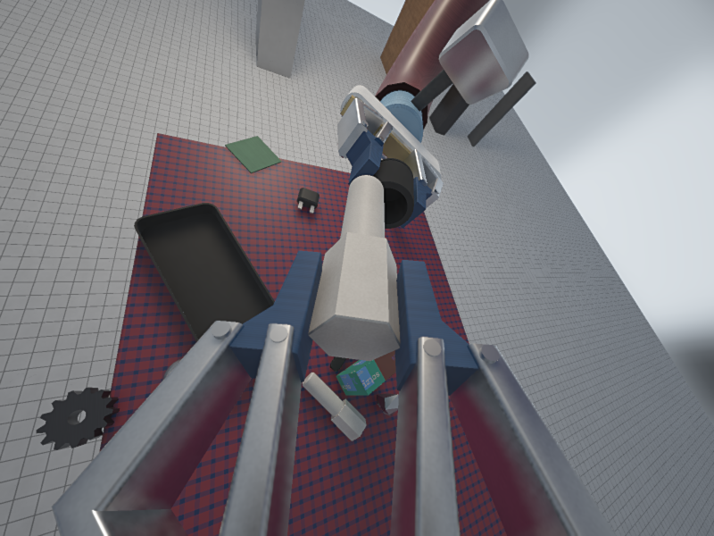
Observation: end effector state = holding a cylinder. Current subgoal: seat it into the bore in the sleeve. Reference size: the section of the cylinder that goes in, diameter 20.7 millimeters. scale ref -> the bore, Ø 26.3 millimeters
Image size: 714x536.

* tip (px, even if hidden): (366, 190)
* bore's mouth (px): (386, 207)
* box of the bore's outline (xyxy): [365, 187, 407, 224]
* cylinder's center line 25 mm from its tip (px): (364, 214)
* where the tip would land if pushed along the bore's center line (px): (366, 187)
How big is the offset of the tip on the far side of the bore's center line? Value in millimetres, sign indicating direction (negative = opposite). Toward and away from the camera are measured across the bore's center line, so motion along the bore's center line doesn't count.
-10.6
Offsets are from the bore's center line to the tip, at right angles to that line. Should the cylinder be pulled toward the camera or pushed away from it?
pushed
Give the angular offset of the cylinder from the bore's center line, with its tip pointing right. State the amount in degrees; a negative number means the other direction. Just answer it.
-5
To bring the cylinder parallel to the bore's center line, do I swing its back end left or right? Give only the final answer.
left
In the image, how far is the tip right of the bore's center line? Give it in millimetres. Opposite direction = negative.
-14.0
